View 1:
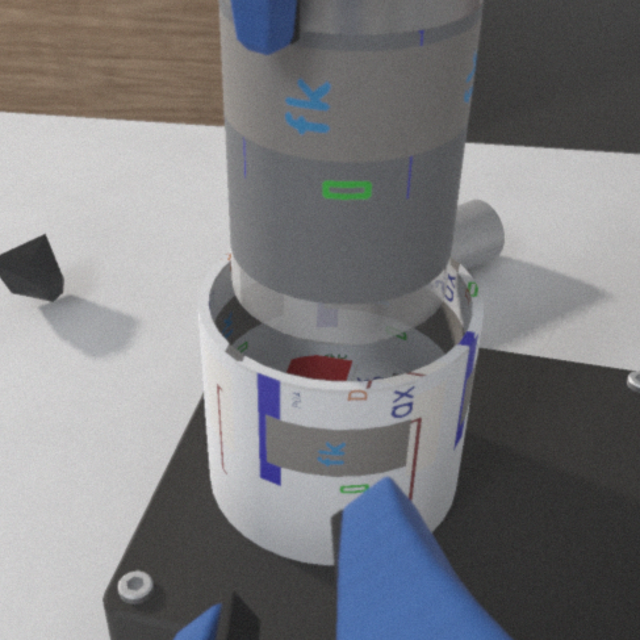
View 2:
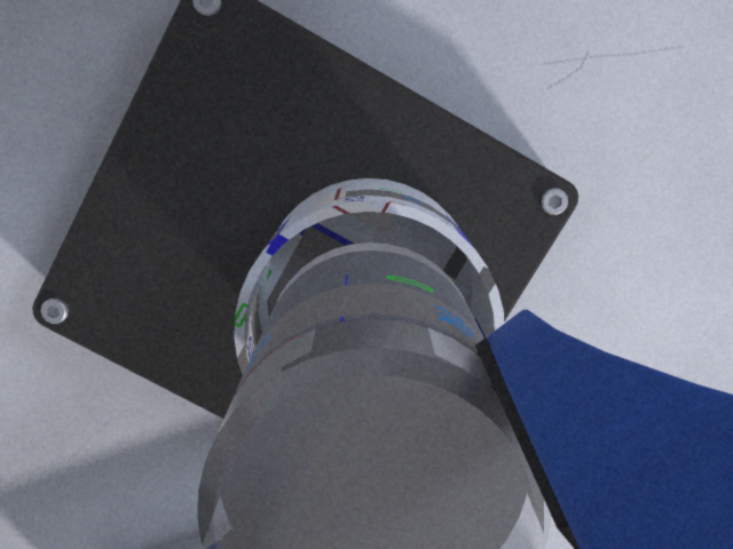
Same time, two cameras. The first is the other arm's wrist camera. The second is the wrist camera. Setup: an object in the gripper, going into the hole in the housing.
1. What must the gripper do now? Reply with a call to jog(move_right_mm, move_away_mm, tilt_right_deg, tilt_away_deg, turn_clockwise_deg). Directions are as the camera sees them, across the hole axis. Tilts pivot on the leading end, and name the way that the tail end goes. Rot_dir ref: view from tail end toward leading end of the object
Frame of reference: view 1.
jog(0.3, -0.2, 0, 0, 0)
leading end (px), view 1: (338, 287)
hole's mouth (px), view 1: (340, 296)
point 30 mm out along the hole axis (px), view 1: (347, 133)
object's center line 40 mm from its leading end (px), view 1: (348, 55)
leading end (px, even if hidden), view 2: (370, 340)
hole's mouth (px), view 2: (369, 335)
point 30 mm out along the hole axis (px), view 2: (370, 398)
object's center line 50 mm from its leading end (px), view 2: (373, 472)
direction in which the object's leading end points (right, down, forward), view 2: [0.00, -0.22, 0.98]
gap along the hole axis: 1.8 mm
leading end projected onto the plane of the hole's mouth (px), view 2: (370, 337)
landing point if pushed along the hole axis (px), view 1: (338, 296)
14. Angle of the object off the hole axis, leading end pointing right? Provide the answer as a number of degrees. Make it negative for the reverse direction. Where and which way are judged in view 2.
0
